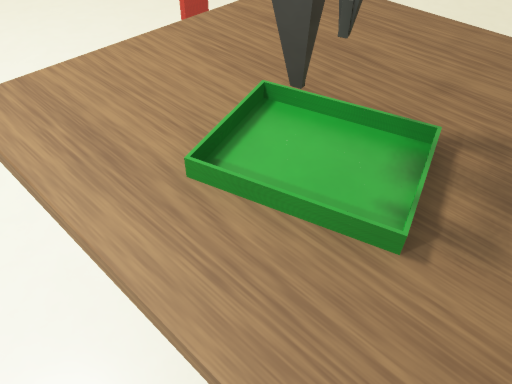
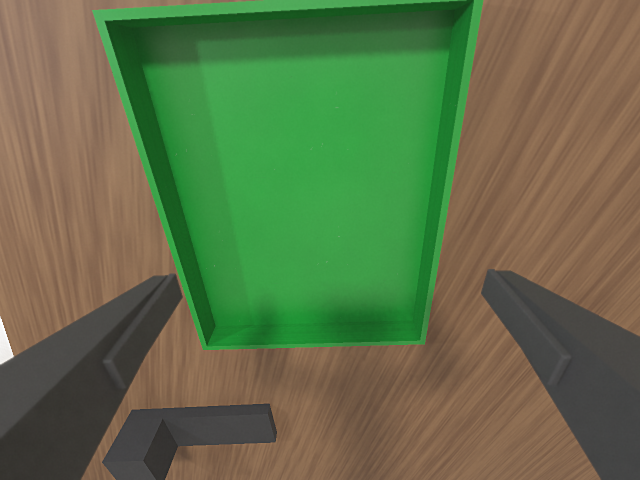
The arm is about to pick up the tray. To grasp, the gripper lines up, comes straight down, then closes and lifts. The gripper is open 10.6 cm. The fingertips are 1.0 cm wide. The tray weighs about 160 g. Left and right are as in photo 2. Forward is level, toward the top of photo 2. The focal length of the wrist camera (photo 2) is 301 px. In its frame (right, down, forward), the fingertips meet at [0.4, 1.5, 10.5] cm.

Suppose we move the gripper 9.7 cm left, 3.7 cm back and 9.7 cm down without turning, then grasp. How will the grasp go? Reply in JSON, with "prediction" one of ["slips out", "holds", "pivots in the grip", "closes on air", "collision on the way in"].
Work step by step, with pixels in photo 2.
Open fingertips: [111, 243] and [263, 240]
Their height above the table: 0.7 cm
Way in: clear.
The fingers overlap it by 1.8 cm from their tips.
Width at the pads: 0.3 cm
Once gripped, the pads press on it head-on.
Weight: about 160 g
Center of mass: [304, 209], 8.6 cm horizontally from the middle of where it's gripped
The pads can hold that.
Answer: {"prediction": "holds"}

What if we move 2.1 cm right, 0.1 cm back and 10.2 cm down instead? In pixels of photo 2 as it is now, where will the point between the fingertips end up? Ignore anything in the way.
[359, 190]

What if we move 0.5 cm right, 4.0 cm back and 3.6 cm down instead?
[337, 304]
